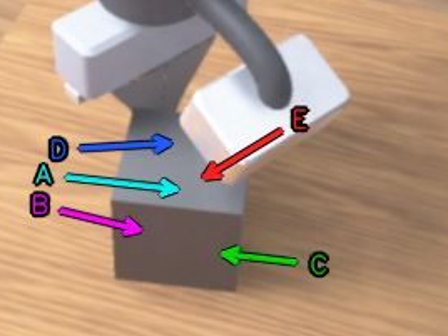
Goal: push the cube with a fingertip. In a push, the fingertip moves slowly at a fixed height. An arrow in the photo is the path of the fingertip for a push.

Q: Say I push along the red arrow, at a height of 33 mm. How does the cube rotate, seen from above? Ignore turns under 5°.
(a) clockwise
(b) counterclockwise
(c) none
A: c
